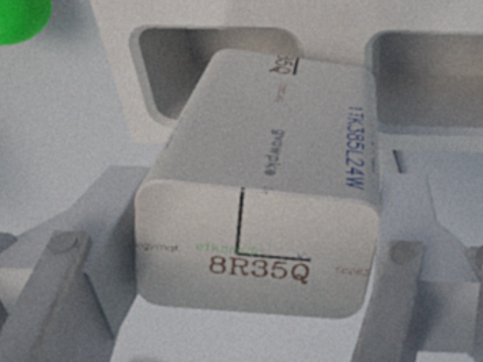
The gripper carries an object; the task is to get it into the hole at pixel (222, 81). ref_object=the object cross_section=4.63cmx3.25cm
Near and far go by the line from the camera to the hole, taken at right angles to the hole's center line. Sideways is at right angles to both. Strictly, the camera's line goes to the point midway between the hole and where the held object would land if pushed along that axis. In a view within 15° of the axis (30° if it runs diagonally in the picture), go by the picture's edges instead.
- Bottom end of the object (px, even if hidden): [290, 106]
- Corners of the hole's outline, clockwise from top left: [131, 30], [295, 33], [304, 127], [156, 123]
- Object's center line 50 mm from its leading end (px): [263, 228]
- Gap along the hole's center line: 5.7 mm
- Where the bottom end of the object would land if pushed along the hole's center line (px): [294, 95]
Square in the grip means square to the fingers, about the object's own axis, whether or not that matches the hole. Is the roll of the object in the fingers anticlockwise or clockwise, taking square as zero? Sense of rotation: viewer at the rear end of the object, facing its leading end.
Clockwise
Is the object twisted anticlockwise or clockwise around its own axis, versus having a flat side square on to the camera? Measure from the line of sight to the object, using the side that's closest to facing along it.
Anticlockwise
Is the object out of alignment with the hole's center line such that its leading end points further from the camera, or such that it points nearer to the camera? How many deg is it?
Further, 7°
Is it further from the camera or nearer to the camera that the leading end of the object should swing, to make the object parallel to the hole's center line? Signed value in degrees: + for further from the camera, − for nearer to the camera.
-7
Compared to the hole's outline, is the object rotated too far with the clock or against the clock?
with
